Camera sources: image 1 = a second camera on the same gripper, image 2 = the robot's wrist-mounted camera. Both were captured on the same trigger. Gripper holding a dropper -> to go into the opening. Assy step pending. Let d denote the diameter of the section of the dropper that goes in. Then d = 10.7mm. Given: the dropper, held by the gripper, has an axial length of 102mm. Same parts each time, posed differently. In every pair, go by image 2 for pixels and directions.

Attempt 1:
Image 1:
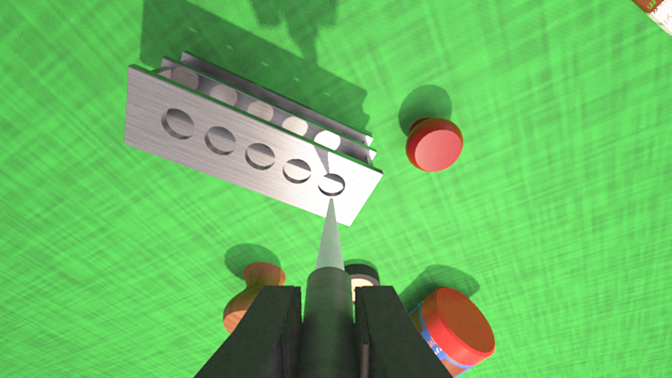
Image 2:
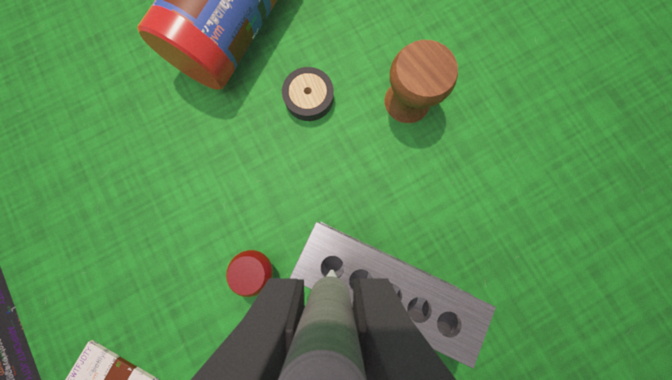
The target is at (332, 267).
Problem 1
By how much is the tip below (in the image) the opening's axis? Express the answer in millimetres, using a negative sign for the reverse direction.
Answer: 0.0
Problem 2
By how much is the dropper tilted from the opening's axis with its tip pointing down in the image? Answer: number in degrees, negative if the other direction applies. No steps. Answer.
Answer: 0
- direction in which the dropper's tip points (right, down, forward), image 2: [0.00, 0.13, 0.99]

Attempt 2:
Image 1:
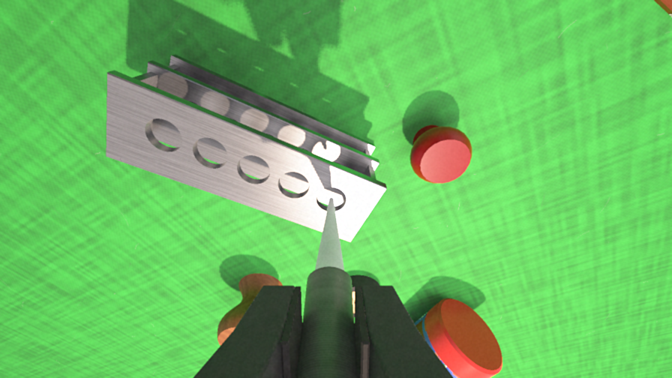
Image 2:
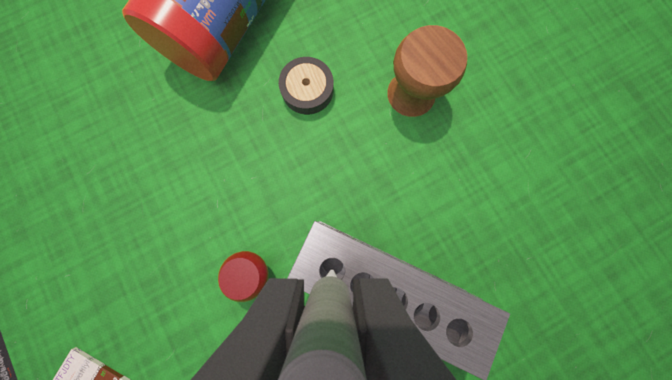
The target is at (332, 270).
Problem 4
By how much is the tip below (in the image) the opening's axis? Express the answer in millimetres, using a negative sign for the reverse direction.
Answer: 0.5
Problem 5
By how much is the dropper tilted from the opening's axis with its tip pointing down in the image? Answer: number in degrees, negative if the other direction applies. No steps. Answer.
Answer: 0
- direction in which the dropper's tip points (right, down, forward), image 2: [0.00, 0.13, 0.99]

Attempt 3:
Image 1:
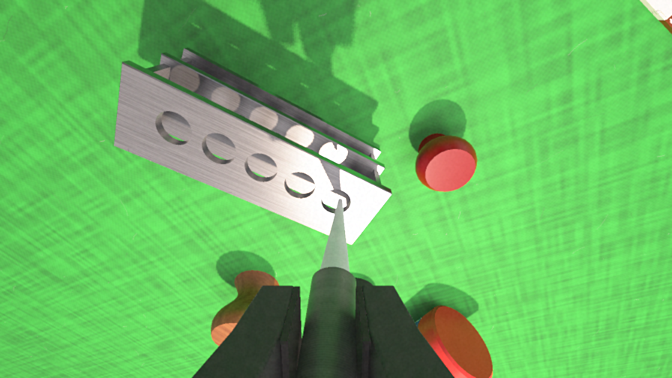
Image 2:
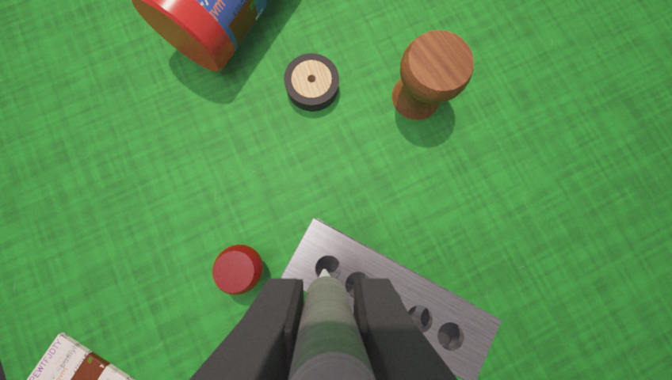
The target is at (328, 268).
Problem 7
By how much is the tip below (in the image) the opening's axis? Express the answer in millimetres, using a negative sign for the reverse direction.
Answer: 1.2
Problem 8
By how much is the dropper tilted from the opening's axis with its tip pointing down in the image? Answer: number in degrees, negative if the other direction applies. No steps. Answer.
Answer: 0
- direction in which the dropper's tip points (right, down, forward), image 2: [-0.06, 0.12, 0.99]

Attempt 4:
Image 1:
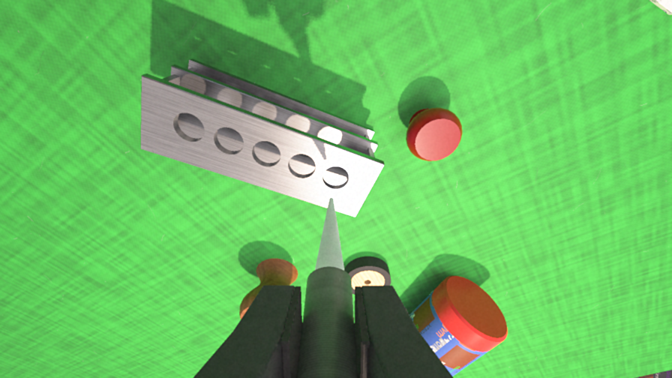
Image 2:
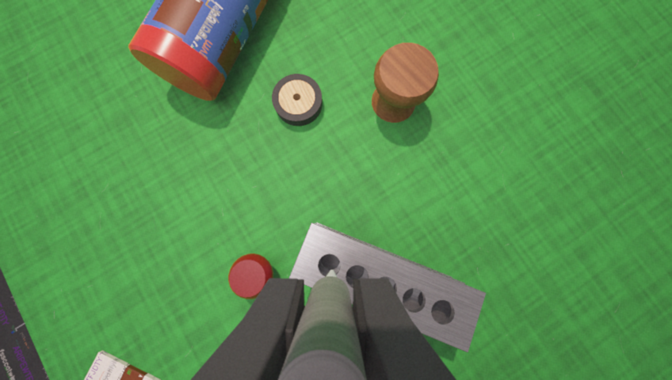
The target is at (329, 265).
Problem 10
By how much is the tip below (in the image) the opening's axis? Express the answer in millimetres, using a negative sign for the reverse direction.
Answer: 0.1
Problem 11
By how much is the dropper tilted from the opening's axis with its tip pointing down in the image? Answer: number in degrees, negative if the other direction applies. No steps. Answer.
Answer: 0
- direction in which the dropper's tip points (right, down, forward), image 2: [0.00, 0.13, 0.99]

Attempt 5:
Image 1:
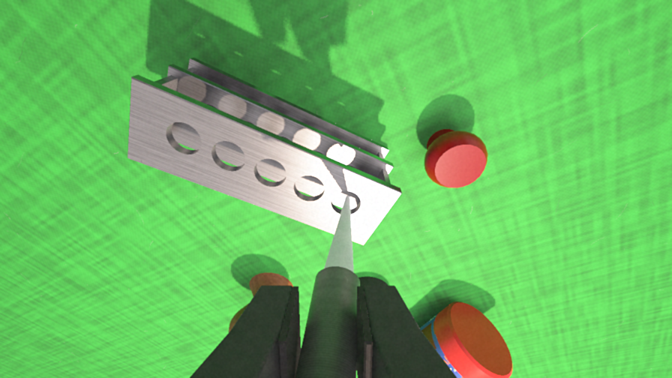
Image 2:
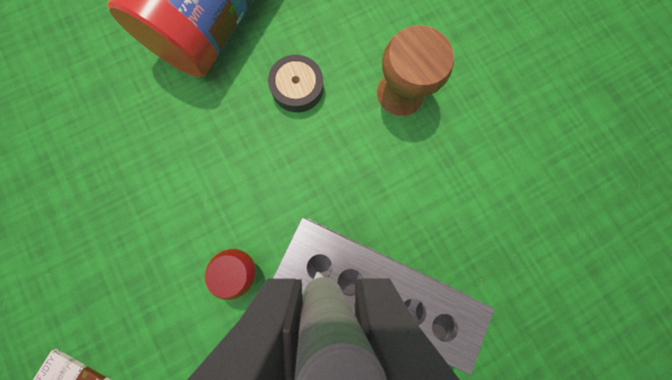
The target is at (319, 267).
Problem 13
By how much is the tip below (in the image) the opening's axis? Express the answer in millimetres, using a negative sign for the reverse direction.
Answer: 3.6
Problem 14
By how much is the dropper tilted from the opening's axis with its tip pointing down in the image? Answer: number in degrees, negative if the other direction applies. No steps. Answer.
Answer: 1
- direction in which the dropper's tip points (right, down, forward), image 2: [-0.11, 0.15, 0.98]

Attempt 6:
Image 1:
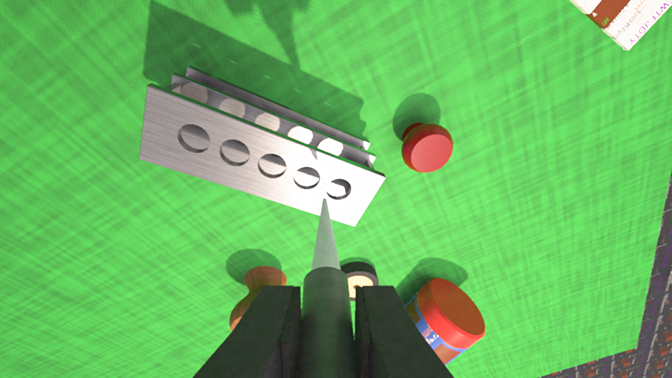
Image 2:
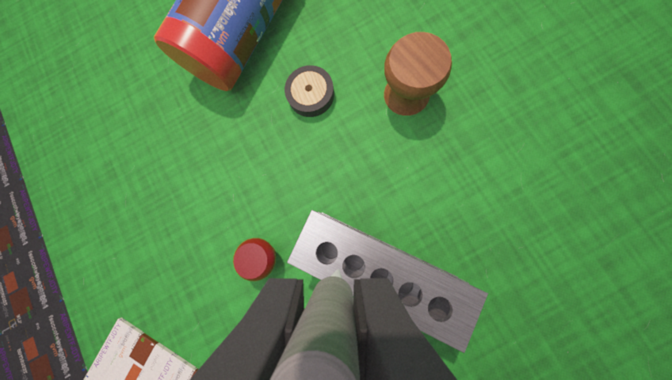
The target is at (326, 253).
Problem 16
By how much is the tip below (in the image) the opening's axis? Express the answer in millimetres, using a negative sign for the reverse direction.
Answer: 7.5
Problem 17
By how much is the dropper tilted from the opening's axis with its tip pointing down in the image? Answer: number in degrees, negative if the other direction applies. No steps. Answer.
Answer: 0
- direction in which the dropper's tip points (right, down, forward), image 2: [0.04, 0.13, 0.99]
